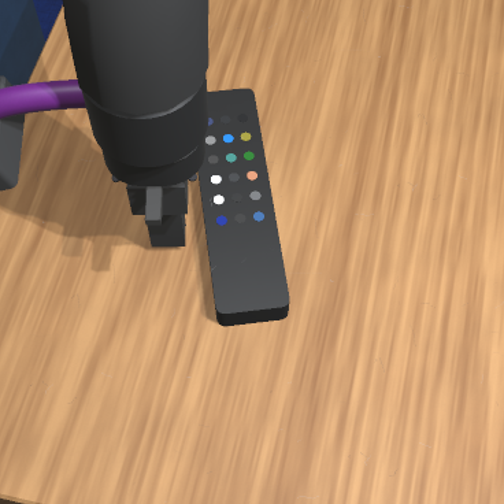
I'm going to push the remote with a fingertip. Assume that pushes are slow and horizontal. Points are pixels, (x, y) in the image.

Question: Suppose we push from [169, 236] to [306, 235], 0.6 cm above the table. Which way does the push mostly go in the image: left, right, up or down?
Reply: right

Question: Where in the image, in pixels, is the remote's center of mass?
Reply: [236, 200]

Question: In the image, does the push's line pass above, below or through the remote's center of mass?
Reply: Below it

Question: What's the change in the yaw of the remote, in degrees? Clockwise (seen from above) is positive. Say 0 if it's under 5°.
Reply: -44
